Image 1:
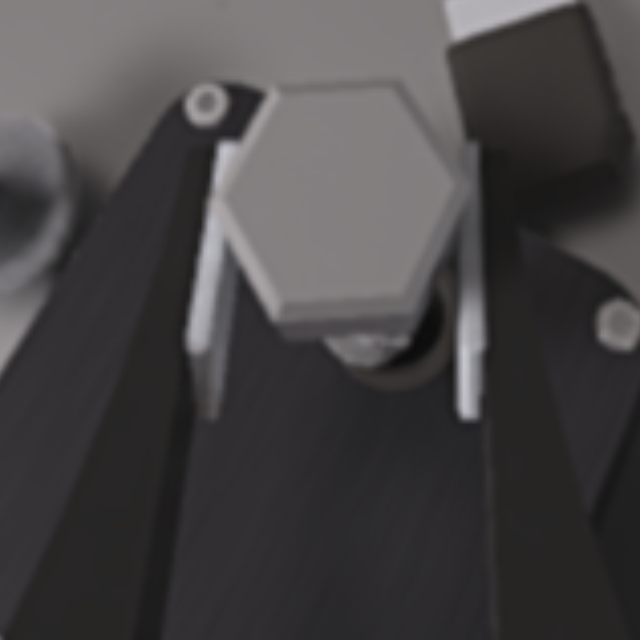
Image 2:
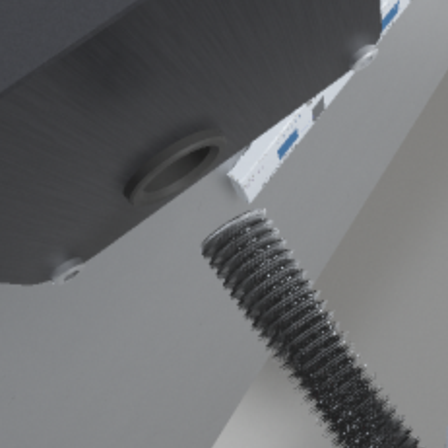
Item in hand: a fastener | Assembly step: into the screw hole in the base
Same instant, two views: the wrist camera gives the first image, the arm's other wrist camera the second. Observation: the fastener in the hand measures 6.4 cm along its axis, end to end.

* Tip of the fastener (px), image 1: (368, 312)
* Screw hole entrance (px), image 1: (397, 313)
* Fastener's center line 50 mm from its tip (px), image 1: (347, 226)
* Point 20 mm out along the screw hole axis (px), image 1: (388, 279)
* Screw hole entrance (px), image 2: (180, 173)
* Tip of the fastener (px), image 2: (231, 228)
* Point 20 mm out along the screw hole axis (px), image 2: (255, 272)
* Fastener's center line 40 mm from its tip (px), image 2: (377, 446)
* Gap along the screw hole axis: 13 mm
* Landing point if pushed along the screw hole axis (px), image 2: (183, 164)
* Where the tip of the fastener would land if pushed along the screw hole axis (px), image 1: (374, 331)
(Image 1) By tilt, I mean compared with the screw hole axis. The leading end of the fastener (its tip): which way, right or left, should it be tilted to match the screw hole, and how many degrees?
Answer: Right, 2°
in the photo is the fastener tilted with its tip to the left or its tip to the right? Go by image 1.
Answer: left
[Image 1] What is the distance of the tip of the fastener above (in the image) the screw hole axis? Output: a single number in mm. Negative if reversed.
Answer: -2
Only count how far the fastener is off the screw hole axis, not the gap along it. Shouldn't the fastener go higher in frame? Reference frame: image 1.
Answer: Yes
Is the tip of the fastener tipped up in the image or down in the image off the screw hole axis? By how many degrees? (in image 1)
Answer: Up, 2°
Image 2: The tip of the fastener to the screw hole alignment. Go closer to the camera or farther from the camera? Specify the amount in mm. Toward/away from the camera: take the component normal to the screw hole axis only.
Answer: Farther, 3 mm
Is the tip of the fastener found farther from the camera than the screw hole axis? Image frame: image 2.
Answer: No
